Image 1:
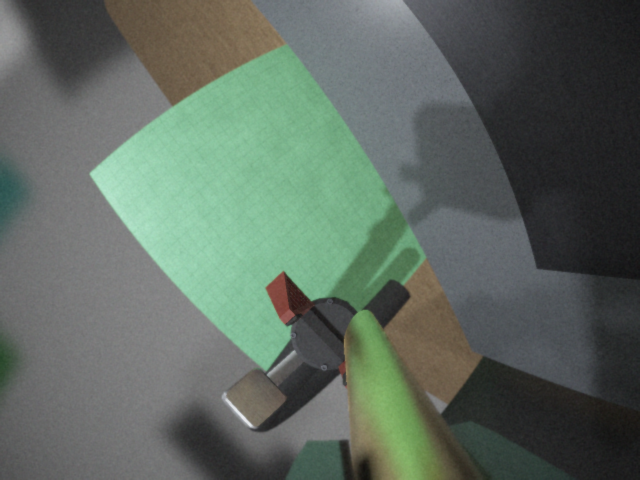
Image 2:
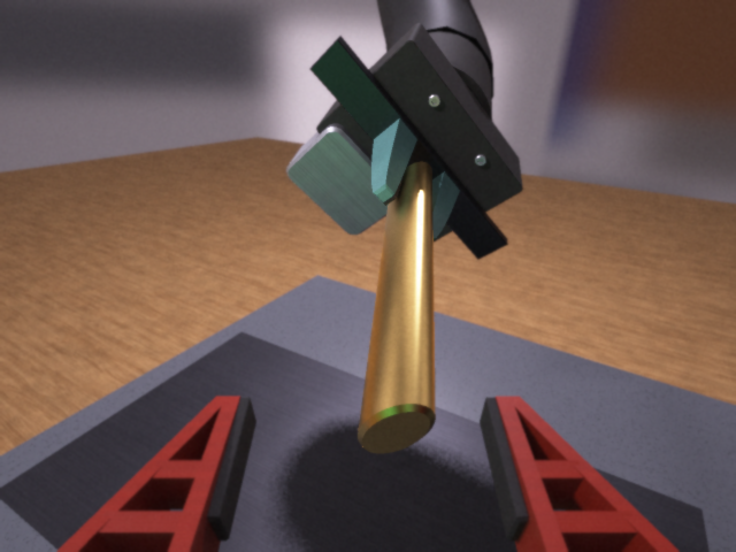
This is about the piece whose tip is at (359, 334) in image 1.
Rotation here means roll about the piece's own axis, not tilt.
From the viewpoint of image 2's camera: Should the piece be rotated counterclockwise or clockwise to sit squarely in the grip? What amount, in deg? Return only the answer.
17° clockwise
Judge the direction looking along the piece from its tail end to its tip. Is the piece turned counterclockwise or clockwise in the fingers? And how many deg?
17° clockwise
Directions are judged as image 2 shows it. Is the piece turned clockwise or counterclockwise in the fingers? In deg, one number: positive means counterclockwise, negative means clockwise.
+17
